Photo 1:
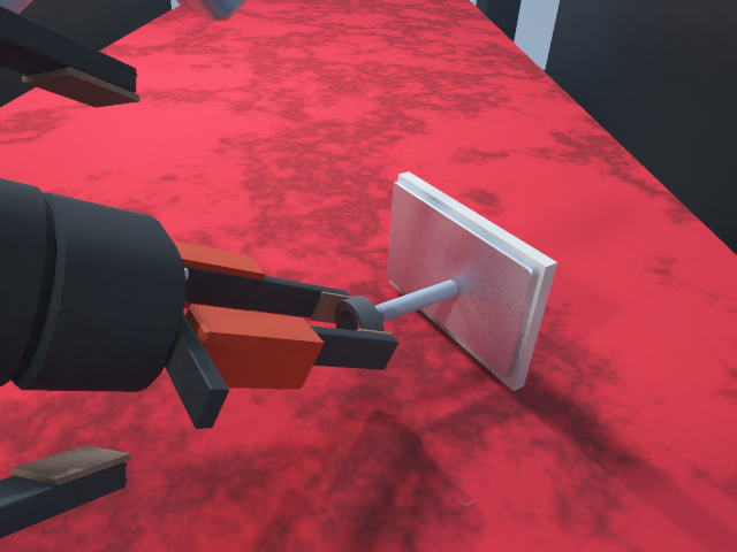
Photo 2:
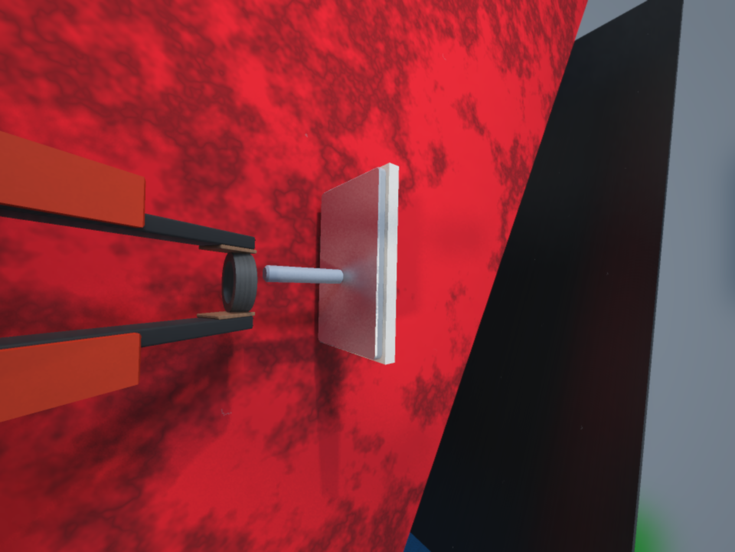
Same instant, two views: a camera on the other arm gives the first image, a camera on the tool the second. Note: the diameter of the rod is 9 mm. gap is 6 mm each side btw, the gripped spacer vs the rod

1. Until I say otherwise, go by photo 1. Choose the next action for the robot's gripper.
It's lined up and straight, so push it straight on.
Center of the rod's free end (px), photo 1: (376, 315)
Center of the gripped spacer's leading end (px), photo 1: (368, 325)
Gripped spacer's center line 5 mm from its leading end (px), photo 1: (359, 328)
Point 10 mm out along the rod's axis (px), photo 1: (359, 321)
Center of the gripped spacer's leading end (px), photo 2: (248, 282)
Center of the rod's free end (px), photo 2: (264, 273)
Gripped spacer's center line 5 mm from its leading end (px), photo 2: (237, 282)
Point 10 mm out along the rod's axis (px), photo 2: (244, 272)
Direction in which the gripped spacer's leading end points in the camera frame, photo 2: [0.77, 0.03, 0.63]
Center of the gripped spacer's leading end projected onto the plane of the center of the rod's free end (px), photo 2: (264, 283)
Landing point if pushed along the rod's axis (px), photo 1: (382, 320)
